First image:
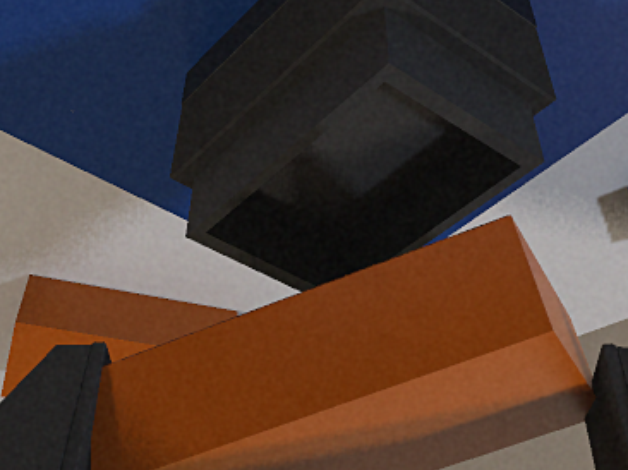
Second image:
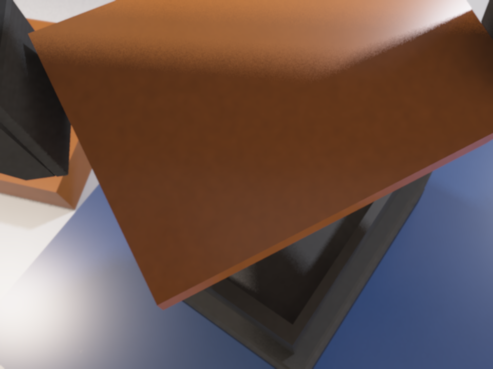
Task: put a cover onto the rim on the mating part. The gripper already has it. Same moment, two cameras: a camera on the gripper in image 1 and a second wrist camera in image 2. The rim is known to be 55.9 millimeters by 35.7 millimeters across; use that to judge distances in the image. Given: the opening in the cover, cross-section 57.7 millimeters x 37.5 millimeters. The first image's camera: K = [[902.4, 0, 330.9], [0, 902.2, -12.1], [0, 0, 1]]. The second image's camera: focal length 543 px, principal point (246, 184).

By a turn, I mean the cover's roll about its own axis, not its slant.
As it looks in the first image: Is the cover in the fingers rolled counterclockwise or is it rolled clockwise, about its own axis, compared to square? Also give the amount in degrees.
counterclockwise, 21 deg
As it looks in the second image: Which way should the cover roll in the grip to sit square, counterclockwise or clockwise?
clockwise
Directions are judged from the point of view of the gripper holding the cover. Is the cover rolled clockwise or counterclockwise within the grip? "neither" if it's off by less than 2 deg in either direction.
counterclockwise
